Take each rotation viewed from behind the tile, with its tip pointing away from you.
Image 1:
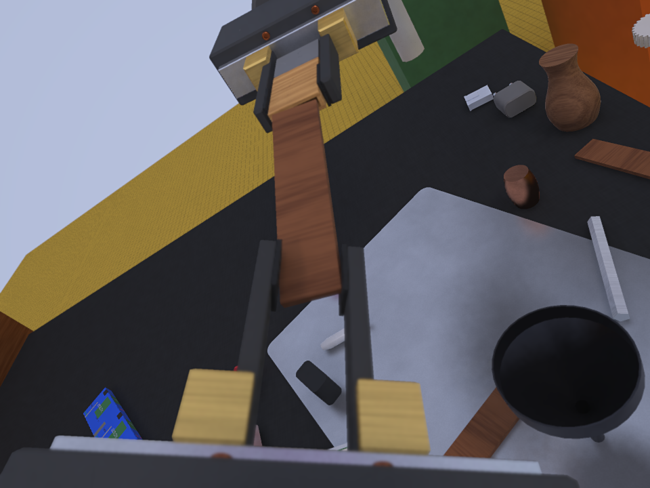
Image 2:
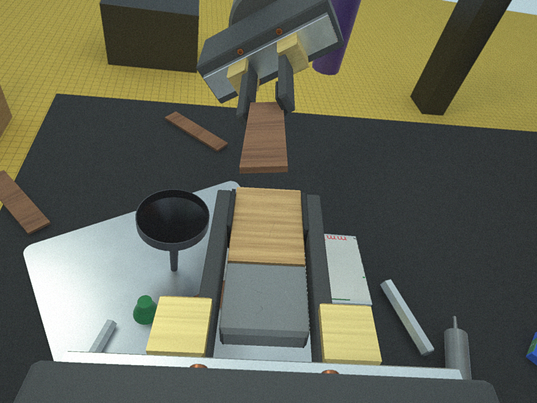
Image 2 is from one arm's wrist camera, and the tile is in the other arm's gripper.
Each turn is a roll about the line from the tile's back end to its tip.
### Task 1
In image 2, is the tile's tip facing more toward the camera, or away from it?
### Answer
toward
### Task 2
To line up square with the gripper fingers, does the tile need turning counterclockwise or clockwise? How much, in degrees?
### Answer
24° clockwise
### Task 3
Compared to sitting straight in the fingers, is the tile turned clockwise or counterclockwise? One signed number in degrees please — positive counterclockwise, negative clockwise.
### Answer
+24
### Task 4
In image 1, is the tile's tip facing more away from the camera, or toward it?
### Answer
away
